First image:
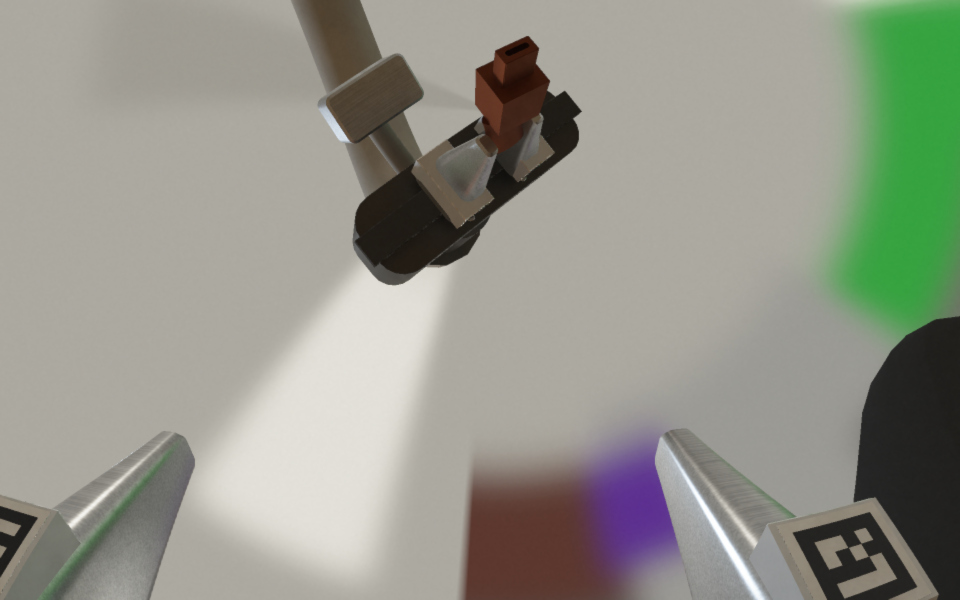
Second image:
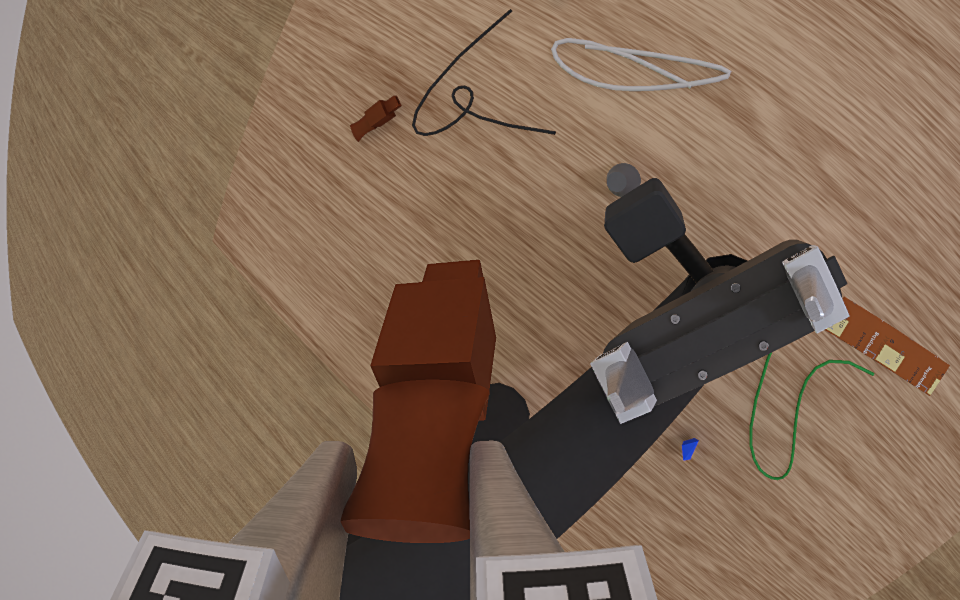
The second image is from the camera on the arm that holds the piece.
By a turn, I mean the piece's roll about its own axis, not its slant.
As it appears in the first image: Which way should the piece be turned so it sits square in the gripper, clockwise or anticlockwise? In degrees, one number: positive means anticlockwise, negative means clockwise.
9
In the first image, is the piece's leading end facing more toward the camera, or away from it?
toward
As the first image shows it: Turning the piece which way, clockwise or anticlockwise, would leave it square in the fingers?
anticlockwise
